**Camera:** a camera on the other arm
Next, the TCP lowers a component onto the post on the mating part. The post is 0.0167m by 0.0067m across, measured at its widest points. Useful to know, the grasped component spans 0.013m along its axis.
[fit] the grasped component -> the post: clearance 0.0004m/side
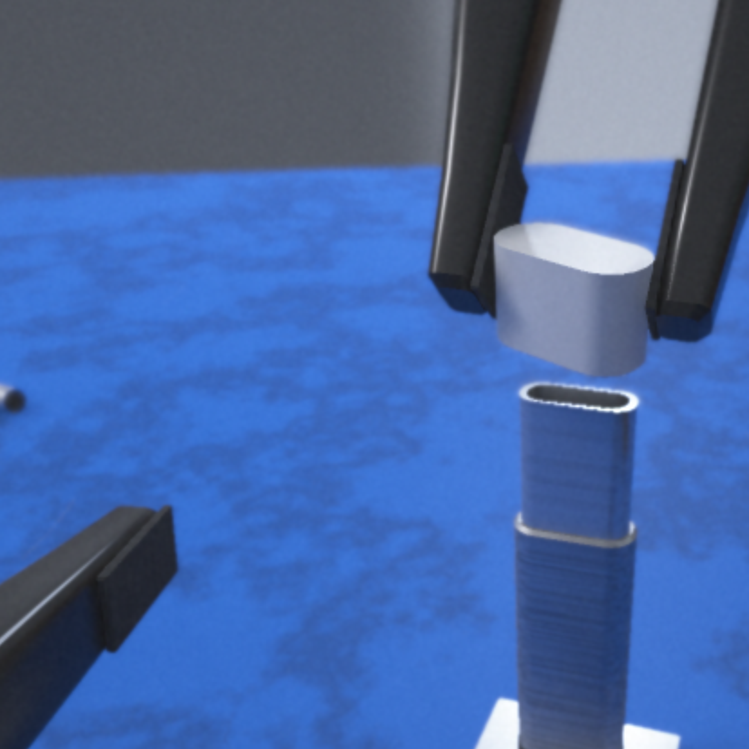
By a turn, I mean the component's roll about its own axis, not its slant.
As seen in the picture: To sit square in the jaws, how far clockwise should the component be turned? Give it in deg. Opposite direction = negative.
-21
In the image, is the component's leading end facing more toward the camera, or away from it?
away
